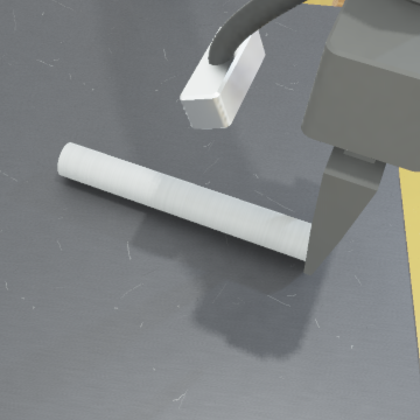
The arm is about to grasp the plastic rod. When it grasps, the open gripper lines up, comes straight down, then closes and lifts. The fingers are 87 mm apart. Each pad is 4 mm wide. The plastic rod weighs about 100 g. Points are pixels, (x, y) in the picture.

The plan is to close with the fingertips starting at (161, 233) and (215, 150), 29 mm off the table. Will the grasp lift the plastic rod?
No.
